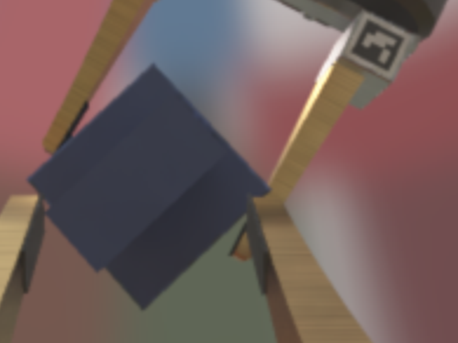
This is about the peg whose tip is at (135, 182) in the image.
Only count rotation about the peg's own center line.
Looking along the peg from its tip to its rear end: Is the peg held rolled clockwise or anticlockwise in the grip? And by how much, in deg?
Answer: 18° clockwise
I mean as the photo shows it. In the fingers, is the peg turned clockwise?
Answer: Yes
